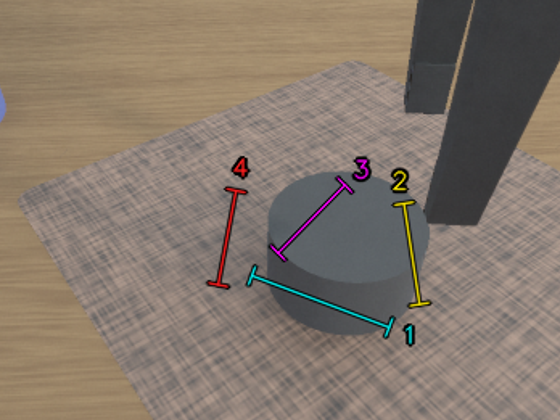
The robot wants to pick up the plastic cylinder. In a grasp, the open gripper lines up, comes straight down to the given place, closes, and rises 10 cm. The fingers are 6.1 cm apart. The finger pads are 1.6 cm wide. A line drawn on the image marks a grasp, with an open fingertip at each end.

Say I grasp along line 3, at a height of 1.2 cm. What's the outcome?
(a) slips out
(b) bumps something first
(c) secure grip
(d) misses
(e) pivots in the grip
b
